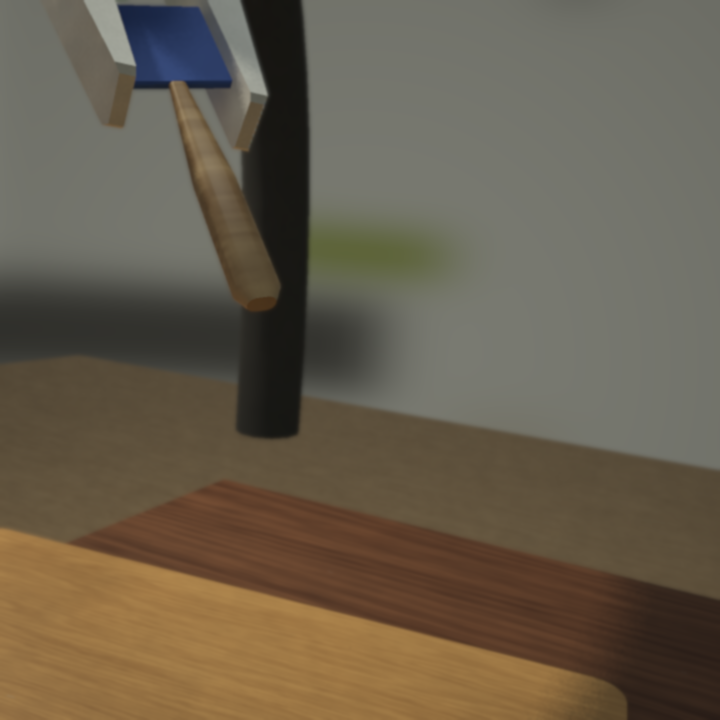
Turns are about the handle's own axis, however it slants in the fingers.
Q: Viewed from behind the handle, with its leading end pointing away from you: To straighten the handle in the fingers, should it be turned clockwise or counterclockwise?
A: Counterclockwise
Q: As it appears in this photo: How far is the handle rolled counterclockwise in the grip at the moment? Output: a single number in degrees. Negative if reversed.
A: 13
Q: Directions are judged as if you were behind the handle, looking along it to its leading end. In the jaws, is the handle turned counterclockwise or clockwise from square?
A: Clockwise
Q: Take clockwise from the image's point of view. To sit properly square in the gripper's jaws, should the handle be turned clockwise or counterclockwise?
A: Clockwise
